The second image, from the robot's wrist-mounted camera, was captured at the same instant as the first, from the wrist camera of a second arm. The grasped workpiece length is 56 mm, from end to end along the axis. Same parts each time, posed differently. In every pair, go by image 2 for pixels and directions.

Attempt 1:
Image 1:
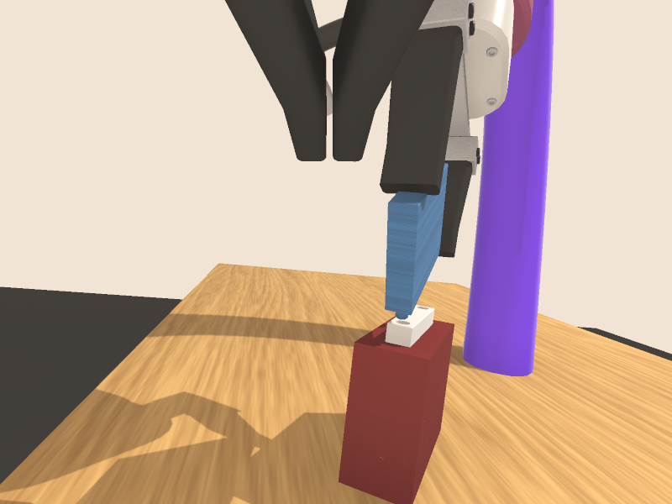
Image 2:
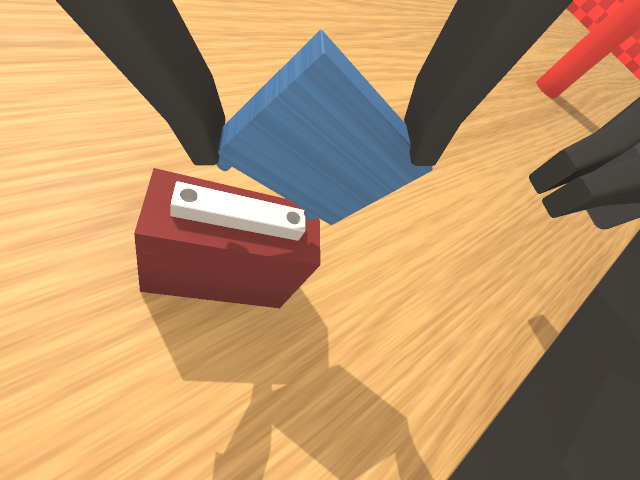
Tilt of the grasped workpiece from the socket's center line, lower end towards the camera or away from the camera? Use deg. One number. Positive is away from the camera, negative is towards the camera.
-9
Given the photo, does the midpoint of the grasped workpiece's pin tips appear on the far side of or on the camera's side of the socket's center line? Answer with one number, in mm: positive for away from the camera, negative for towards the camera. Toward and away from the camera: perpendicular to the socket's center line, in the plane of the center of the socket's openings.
2.1
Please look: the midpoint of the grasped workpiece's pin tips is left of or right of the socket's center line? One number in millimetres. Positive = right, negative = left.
7.0
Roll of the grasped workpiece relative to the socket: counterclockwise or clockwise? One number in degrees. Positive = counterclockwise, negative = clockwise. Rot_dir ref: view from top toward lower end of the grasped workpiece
1
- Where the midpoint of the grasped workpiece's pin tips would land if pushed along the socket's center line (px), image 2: (261, 210)

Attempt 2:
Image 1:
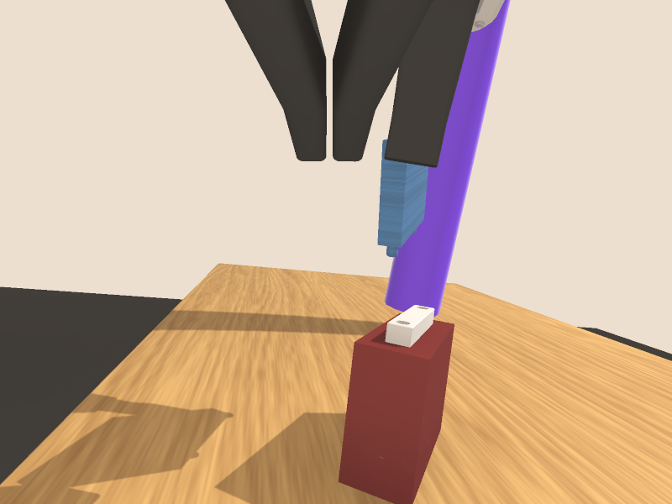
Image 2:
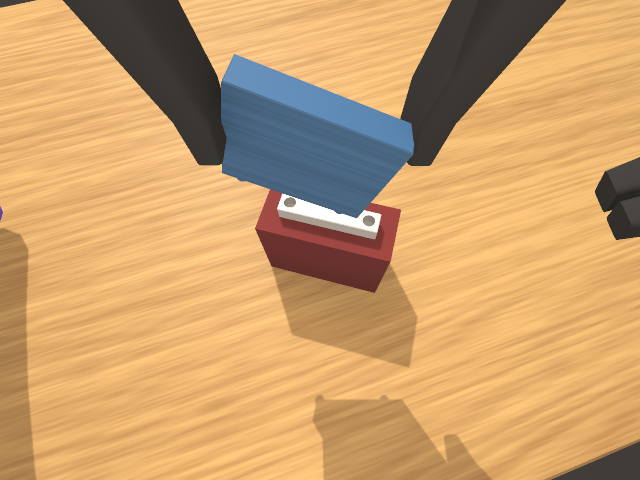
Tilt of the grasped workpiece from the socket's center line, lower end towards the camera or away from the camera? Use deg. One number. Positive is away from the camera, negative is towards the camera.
4
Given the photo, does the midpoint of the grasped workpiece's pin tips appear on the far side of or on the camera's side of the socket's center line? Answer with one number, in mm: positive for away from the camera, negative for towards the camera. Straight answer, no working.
-8.4
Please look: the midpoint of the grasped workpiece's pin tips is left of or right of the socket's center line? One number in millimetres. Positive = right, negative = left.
-17.4
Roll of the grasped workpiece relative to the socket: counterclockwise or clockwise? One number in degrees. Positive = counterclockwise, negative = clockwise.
2
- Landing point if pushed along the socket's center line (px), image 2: (297, 227)

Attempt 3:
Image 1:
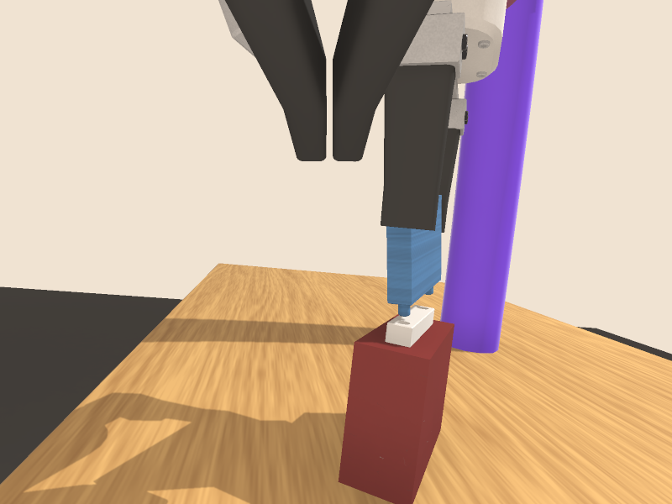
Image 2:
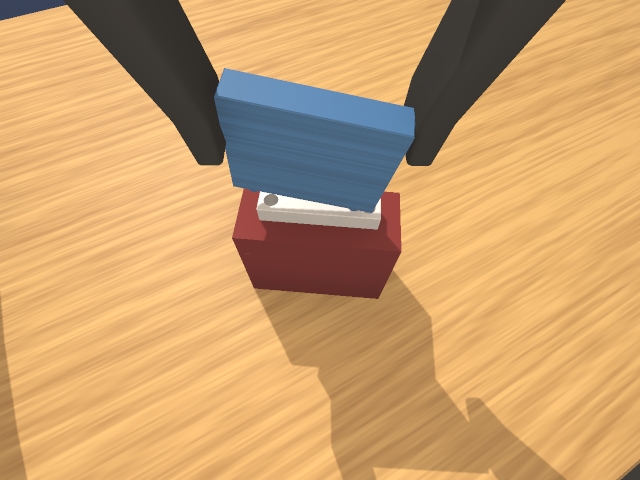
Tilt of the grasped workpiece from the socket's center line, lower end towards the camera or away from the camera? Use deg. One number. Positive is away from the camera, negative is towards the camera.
6
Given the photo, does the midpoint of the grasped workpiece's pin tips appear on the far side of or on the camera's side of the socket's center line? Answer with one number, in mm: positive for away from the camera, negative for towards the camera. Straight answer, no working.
0.5
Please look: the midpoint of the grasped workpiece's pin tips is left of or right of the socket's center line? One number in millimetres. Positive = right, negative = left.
-6.8
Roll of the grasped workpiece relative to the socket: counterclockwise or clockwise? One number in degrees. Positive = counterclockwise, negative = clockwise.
-3
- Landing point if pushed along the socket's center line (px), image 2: (304, 202)

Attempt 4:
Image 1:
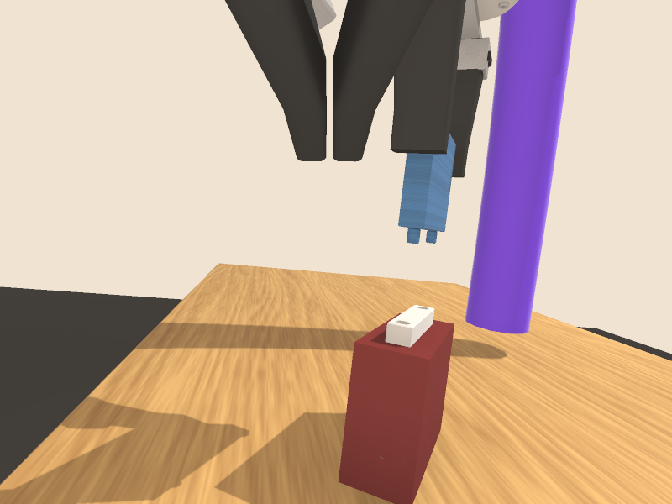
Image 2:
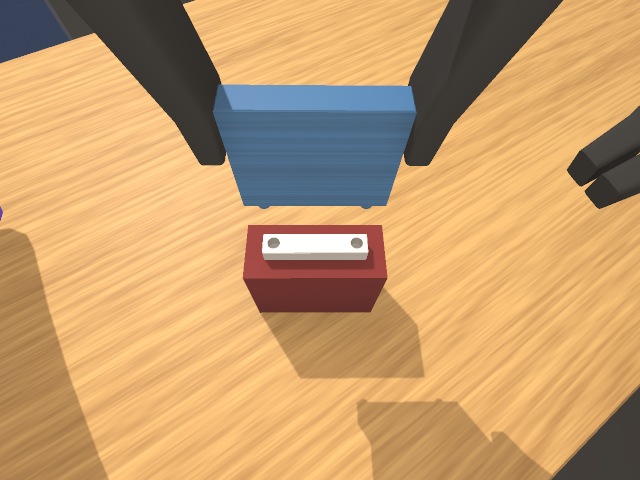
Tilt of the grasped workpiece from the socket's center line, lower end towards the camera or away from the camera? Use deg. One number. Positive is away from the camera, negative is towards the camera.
0
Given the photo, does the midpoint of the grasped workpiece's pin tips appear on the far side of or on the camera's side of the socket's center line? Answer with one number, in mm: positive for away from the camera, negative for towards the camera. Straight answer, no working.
0.0
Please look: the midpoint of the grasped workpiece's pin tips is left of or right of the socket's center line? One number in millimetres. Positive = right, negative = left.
0.0
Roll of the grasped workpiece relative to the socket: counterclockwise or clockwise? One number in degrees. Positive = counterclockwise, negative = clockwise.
0
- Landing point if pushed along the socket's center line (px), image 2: (315, 243)

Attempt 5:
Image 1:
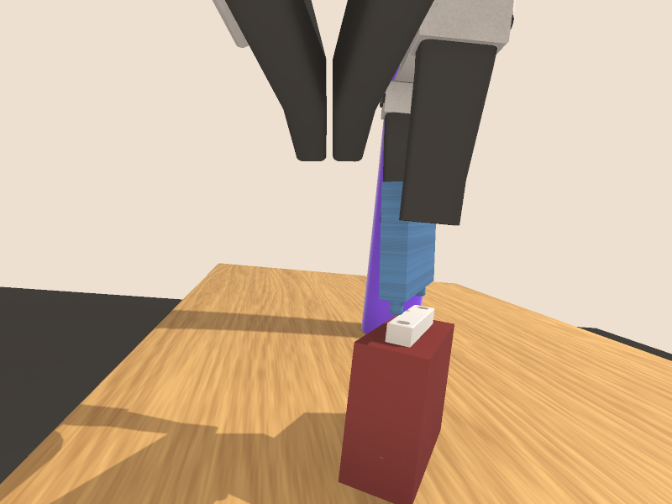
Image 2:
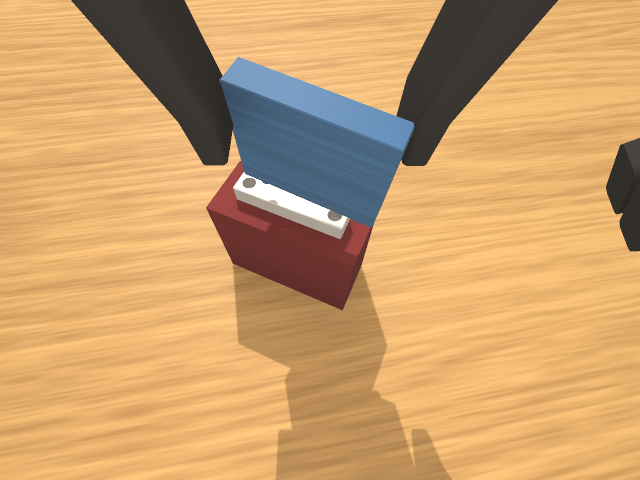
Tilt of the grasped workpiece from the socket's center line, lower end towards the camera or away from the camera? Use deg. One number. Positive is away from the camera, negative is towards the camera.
6
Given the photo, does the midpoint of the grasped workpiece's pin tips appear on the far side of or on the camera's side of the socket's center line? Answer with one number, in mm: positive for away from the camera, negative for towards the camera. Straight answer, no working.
-5.5
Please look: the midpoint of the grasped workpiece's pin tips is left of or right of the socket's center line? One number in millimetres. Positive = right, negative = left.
9.6
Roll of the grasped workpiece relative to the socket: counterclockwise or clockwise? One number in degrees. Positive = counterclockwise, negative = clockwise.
-1
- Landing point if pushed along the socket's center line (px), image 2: (312, 207)

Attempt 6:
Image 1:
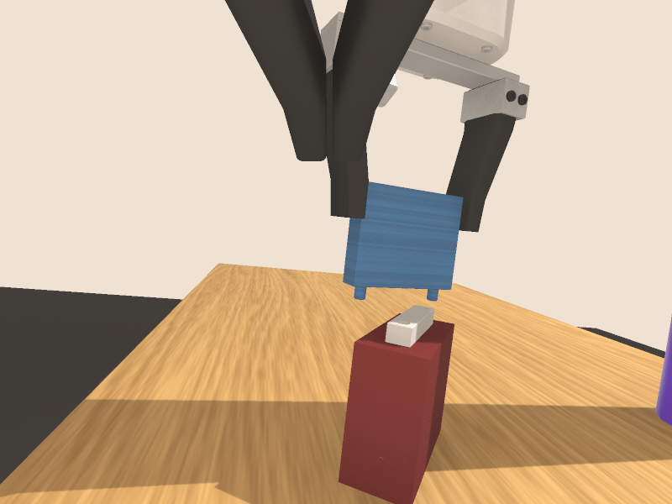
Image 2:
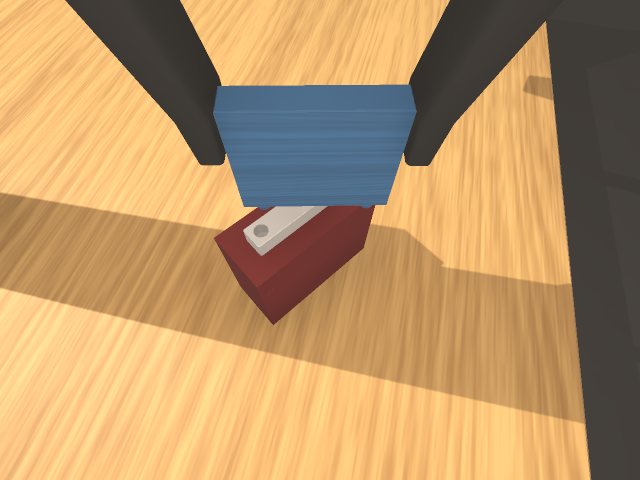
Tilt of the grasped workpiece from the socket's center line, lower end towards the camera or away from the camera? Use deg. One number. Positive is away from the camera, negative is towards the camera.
0
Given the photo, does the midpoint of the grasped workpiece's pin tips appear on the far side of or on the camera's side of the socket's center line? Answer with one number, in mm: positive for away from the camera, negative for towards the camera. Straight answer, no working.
-5.4
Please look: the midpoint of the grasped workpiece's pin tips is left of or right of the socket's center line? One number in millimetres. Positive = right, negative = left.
7.2
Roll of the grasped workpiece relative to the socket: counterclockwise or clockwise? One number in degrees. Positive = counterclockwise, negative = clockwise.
-41
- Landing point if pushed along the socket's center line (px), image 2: (315, 212)
